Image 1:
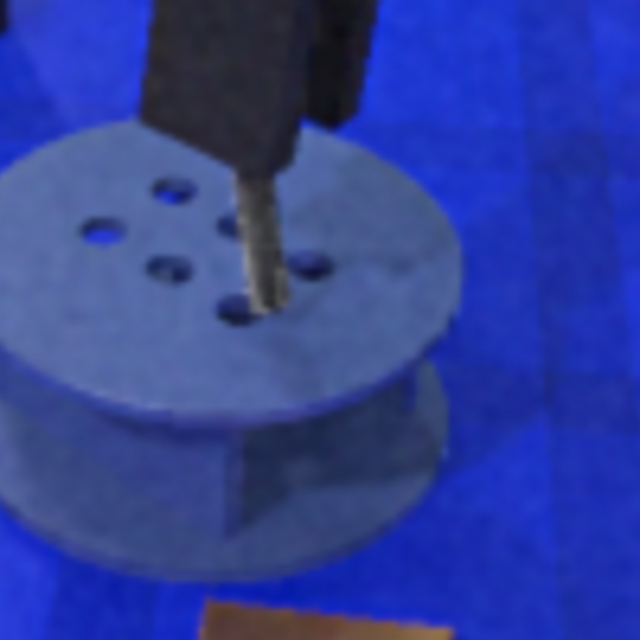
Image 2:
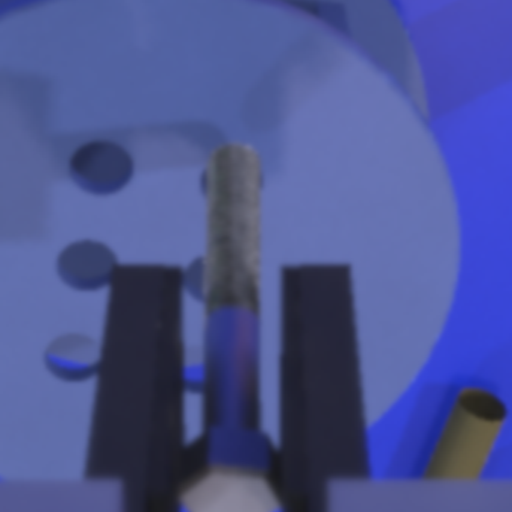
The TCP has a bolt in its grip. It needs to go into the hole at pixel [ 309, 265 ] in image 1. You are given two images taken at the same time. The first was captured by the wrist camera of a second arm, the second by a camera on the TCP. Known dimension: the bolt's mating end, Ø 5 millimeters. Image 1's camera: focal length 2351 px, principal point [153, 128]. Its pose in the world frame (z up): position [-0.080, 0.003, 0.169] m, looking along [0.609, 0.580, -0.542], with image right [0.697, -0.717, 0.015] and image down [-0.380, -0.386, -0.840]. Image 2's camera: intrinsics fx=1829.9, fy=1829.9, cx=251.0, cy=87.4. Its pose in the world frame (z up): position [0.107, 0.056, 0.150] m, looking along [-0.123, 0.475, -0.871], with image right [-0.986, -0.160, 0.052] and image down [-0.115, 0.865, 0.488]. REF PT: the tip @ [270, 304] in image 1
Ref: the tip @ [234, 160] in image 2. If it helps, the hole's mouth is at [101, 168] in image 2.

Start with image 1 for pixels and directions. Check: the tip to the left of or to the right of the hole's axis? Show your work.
Tip at [270, 304], hole at [309, 265]
Gap along the axis ≈ 2.8 mm
Pushed straight in, it lands at [269, 323]
Its miss has a component of 37.1 px to the left
Scale that way ≈ 8.48 px/mm
Offset = 37.1 / 8.48 = 4.4 mm
Final answer: Left
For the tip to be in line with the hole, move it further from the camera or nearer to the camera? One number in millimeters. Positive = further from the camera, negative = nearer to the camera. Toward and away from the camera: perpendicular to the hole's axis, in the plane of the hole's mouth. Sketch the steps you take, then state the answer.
Image 1: tip at [270, 304], hole at [309, 265]
Image 2: tip at [234, 160], hole at [101, 168]
Let g be the gap along the axis, d the offset away from image 1's camera, and s the offset to the right in image 1
s ≈ -4.4 mm
In image 1 it looks -4.7 mm out along the axis: 0.81 g + 0.59 d + 0.01 s = -4.7
In image 2 it looks 12.3 mm across the axis (right is positive): -0.83 d - 0.56 s = 12.3
Solving: g = 2.9 mm, d = -11.9 mm
Final answer: 11.9
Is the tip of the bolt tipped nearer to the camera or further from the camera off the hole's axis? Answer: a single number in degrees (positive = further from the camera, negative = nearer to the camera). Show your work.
If it were straight, the bolt would be seen about 53° from end-on
It's seen about 63° from end-on
Its tail end leans 63 - 53 = 10° further from the camera, so its tip points nearer to the camera
Final answer: -10
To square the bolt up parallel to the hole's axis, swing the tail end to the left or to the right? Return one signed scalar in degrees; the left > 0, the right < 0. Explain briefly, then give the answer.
Tip at [270, 304]
10 mm back along its center line: [259, 226]
If it were straight, that would be at [274, 233]
The difference has a component of 14.7 px to the left
At about 8.83 px/mm, that's 14.7 / 8.83 = 1.7 mm
Its tail end leans asin(1.7 / 10) = 10° that way, so its tip points to the right
Final answer: -10
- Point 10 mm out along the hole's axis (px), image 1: [314, 196]
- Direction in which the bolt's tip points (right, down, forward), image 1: [0.14, 0.91, 0.39]
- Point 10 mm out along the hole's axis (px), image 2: [99, 226]
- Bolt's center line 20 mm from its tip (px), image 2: [232, 325]
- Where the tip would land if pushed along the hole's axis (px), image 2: [232, 144]
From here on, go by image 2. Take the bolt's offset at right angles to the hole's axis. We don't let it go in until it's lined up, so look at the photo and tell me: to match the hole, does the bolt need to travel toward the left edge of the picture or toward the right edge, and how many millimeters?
Toward the left edge, 12.5 mm
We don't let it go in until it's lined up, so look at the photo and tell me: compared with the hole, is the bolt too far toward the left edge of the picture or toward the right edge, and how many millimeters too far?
Toward the right edge, 12.5 mm
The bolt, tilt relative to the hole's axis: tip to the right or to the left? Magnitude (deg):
3 degrees right
